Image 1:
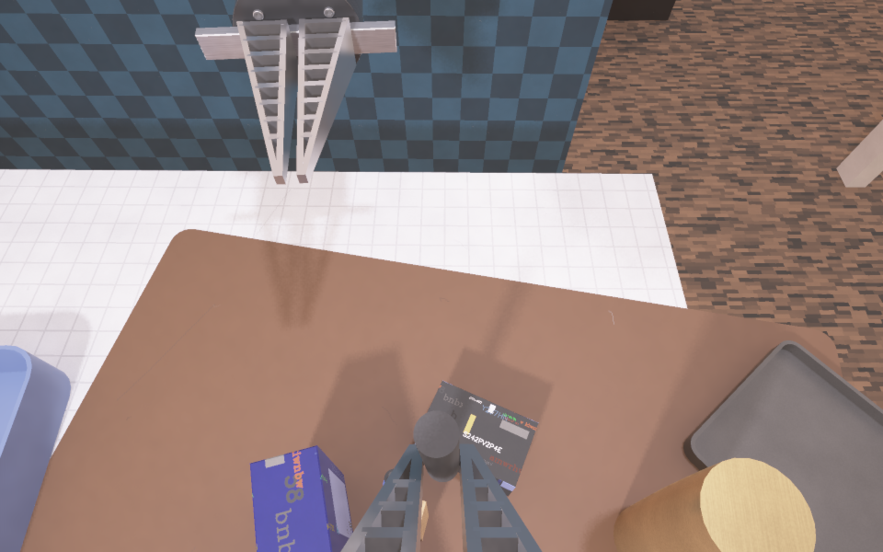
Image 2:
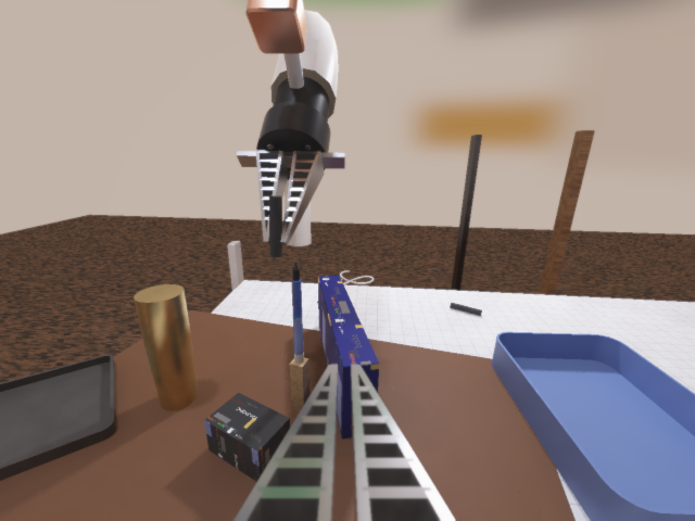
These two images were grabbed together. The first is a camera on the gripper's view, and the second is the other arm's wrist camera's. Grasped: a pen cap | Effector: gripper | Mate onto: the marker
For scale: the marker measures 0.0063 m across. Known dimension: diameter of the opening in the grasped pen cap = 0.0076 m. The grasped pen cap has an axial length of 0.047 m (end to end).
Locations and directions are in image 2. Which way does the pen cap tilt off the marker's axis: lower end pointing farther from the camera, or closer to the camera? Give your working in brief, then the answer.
If it were straight, the pen cap would be seen about 72° from end-on
It's seen about 75° from end-on
Its top leans 75 - 72 = 3° farther from the camera, so its lower end points closer to the camera
Final answer: Closer
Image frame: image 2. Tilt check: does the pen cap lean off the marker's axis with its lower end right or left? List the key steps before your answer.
Lower end at [275, 256]
30 mm back along its center line: [275, 218]
If it were straight, that would be at [273, 218]
The difference has a component of 1.8 px right
At about 1.33 px/mm, that's 1.8 / 1.33 = 1.4 mm
Its top leans asin(1.4 / 30) = 3° that way, so its lower end points left
Final answer: Left
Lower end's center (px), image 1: [442, 464]
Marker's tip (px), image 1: [391, 474]
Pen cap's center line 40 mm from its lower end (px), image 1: [437, 439]
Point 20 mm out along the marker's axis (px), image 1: [385, 461]
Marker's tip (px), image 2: [295, 261]
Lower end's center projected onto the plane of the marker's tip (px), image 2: [276, 261]
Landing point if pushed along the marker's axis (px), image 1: [442, 467]
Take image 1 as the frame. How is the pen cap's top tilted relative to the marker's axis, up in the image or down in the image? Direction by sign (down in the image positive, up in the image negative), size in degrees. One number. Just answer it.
+3
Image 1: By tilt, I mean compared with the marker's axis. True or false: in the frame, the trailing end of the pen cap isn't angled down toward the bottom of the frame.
False
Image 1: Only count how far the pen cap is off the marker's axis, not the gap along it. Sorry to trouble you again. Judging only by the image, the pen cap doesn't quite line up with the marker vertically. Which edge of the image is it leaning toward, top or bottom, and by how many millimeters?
Top, 2.0 mm
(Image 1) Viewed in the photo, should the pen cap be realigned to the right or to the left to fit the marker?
Left
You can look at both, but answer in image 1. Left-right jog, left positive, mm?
15.2 mm
